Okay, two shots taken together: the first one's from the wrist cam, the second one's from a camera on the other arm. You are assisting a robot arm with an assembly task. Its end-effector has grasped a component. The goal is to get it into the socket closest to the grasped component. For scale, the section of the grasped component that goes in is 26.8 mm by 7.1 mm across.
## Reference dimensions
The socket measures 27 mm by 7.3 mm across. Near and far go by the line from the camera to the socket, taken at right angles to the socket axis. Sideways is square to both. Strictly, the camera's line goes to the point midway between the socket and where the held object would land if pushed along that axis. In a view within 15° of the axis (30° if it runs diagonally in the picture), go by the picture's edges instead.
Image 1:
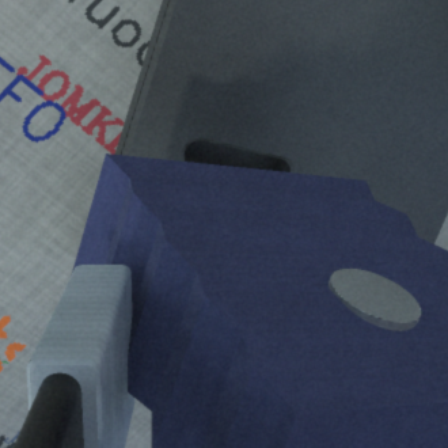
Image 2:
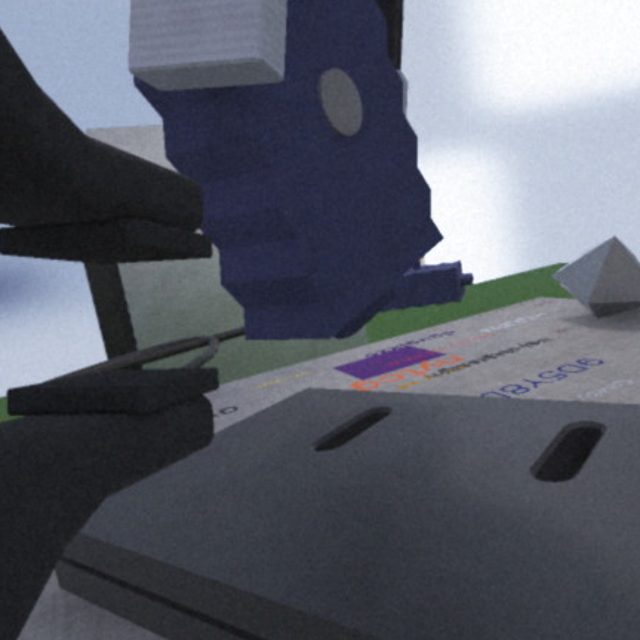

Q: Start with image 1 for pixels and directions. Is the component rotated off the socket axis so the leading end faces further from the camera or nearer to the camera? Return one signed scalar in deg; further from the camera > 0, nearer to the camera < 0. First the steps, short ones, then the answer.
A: If it were straight, the component would be seen about 29° from end-on
It's seen about 39° from end-on
Its tail end leans 39 - 29 = 10° further from the camera, so its leading end points nearer to the camera
Answer: -10
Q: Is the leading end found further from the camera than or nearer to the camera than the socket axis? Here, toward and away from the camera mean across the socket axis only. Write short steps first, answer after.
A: Image 1: leading end at (209, 204), socket at (239, 165)
Image 2: leading end at (365, 315), socket at (353, 427)
Let g be the gap along the axis, d the offset away from image 1's camera, and s the offset to the right in image 1
s ≈ -9.4 mm
In image 1 it looks 4.5 mm out along the axis: 0.46 g + 0.89 d + 0.05 s = 4.5
In image 2 it looks 27.9 mm out along the axis: 0.94 g + 0.01 d - 0.34 s = 27.9
Solving: g = 26.4 mm, d = -8.0 mm
Answer: nearer
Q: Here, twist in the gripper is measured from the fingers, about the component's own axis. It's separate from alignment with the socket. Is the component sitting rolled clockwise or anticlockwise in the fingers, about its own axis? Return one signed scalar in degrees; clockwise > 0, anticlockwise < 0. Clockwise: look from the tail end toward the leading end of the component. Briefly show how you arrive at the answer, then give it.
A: Across its leading end, its midline runs from (204, 219) to (214, 190)
Square in the fingers, that would run from (209, 218) to (209, 190)
So it's rolled about 19° clockwise
Answer: +19
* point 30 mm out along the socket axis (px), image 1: (269, 225)
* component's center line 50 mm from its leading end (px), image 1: (339, 360)
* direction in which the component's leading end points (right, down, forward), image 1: [-0.43, -0.39, 0.81]
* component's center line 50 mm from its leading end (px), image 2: (300, 124)
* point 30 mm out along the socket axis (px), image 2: (333, 312)
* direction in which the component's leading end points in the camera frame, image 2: [0.28, 0.89, 0.37]
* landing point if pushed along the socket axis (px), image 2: (381, 409)
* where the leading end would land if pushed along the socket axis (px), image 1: (189, 153)
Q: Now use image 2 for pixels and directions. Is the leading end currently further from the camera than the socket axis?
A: yes
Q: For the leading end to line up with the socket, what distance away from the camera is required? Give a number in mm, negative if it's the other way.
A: -9.4
